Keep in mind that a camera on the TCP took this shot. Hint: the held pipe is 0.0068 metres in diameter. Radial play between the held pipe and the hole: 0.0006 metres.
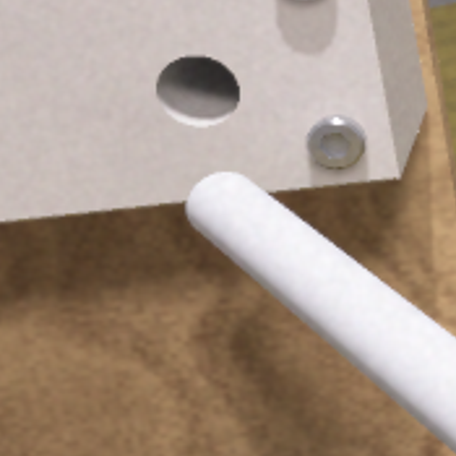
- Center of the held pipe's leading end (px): (222,204)
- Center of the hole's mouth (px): (198,91)
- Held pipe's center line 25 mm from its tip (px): (317,281)
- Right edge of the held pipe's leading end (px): (257,194)
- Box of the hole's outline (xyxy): [156, 55, 240, 126]
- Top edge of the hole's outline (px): (191,55)
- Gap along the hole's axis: 12 mm
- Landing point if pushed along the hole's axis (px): (248,162)
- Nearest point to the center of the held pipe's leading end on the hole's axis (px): (168,129)
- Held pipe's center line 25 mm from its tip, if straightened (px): (157,309)
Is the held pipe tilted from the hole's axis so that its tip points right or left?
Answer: Left
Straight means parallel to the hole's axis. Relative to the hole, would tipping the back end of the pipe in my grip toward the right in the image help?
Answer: No
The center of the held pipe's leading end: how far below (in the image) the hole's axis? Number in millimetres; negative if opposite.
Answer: 9
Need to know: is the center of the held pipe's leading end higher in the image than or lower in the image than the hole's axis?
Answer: Lower
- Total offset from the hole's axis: 9 mm
